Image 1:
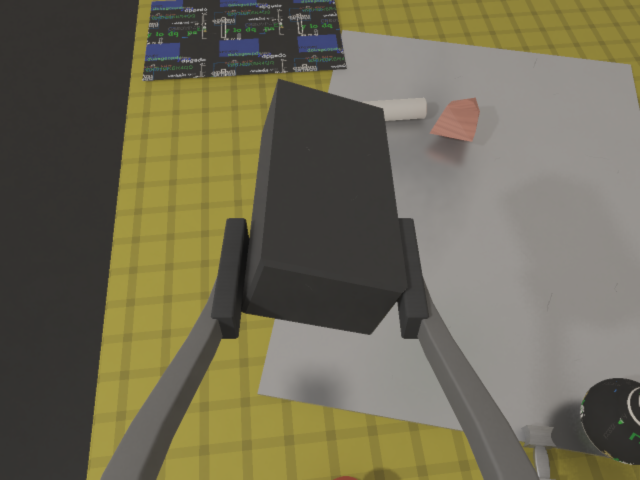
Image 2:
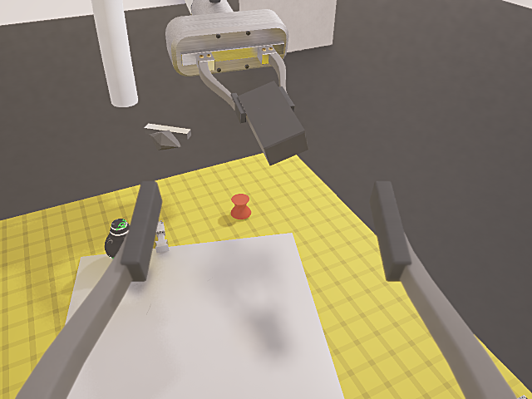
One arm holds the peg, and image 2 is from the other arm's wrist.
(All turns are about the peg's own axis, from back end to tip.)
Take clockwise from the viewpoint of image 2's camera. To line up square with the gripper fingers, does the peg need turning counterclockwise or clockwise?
Clockwise

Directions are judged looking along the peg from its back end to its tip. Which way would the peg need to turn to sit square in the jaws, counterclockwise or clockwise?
Counterclockwise

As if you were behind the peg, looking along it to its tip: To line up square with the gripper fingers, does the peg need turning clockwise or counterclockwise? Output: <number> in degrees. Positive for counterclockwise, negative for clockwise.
+18

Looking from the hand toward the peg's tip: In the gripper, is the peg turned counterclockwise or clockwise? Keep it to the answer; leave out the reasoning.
Clockwise
